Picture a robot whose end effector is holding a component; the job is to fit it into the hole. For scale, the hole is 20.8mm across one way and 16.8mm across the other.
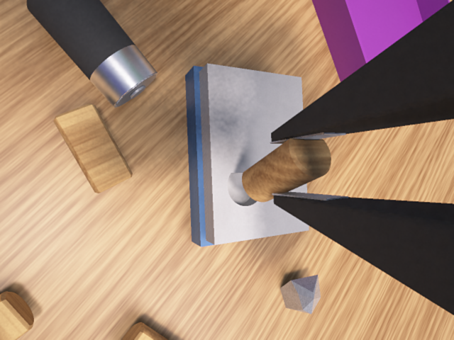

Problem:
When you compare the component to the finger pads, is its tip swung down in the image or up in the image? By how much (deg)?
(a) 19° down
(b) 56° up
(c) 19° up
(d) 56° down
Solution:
a

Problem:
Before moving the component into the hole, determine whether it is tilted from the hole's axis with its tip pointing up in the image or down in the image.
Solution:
Down

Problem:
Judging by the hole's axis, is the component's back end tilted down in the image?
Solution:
No

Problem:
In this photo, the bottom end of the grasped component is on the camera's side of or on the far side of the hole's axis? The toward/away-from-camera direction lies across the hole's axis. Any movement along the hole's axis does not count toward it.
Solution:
Camera's side

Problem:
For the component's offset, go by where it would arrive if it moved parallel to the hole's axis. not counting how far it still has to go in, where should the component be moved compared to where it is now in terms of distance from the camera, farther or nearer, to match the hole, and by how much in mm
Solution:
farther, 1 mm

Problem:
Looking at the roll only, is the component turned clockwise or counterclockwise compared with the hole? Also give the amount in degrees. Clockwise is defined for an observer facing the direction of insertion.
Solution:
1° counterclockwise

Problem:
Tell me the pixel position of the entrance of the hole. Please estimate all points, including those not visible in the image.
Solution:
[246, 185]

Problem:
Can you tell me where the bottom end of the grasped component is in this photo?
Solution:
[258, 183]

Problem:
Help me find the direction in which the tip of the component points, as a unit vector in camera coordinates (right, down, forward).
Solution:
[-0.41, 0.34, 0.85]

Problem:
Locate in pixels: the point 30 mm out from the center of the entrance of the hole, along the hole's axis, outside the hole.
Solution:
[283, 186]

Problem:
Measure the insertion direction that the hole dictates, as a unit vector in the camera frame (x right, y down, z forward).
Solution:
[-0.43, 0.04, 0.90]

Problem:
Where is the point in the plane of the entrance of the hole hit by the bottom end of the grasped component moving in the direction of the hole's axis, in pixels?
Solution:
[243, 183]
